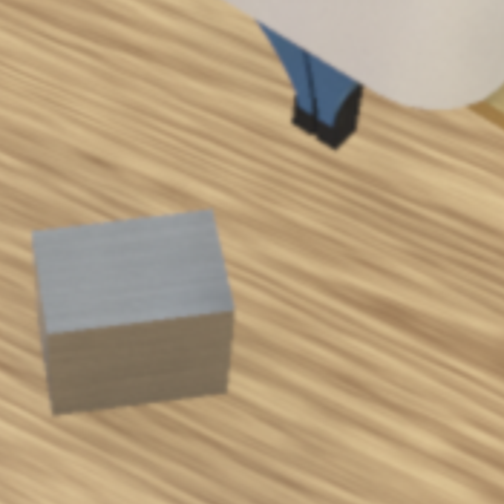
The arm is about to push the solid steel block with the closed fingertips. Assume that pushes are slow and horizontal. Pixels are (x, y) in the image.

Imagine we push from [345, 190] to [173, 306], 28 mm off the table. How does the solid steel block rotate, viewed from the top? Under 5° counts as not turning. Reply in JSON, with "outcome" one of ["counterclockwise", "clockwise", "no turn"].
{"outcome": "clockwise"}
